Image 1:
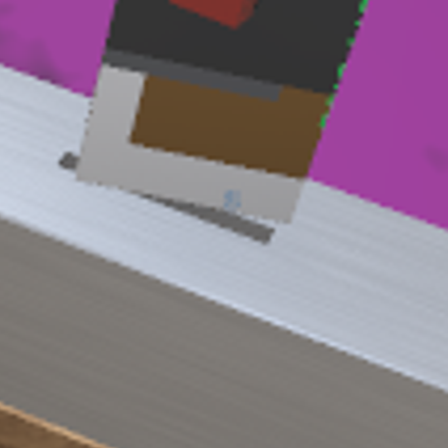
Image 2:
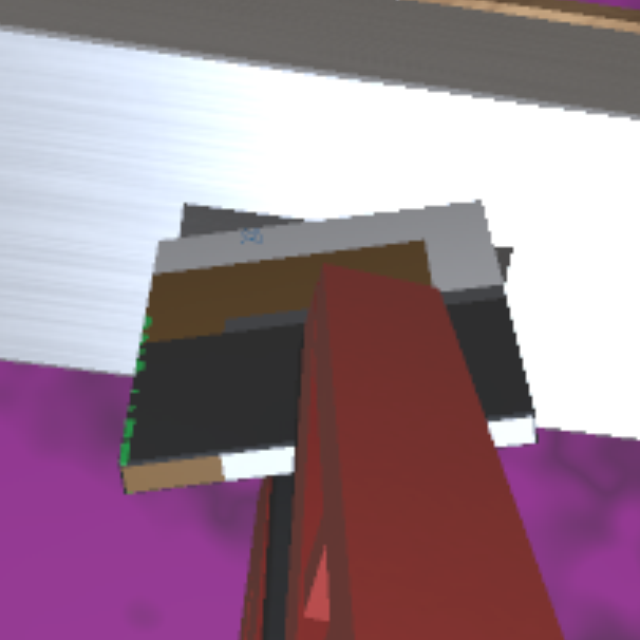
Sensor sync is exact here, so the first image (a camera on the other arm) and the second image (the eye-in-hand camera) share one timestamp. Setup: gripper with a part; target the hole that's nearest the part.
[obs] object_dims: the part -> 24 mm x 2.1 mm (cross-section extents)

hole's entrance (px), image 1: (165, 197)
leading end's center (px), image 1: (182, 197)
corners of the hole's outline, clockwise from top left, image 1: (66, 150), (274, 229), (267, 245), (56, 165)
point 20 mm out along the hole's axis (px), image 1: (206, 45)
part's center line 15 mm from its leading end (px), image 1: (216, 82)
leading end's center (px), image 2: (321, 231)
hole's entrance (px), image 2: (346, 244)
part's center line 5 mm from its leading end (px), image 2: (322, 259)
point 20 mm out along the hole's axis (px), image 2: (356, 359)
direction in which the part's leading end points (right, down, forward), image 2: [-0.02, -0.40, 0.92]
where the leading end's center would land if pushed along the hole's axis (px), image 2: (321, 222)
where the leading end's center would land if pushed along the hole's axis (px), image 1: (179, 211)
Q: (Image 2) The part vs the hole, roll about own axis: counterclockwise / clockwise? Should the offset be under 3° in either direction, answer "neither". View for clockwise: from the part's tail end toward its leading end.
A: counterclockwise
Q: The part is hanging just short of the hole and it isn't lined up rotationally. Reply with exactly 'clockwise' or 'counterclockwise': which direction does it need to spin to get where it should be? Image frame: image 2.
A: clockwise
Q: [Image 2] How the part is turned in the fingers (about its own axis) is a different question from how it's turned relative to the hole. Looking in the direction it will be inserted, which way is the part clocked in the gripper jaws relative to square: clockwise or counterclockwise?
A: Counterclockwise
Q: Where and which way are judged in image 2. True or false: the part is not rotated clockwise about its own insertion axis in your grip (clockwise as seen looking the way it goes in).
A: True
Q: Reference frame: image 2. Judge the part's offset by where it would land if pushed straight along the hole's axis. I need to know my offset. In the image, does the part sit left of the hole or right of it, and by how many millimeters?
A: Left of it, 1.8 mm
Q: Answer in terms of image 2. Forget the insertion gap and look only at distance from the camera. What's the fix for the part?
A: Move it away from the camera.
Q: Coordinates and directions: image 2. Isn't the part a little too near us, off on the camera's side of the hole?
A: Yes
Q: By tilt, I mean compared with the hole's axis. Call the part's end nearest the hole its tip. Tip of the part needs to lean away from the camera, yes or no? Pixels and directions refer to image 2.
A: Yes
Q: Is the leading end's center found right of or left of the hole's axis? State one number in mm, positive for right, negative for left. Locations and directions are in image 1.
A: 1.9
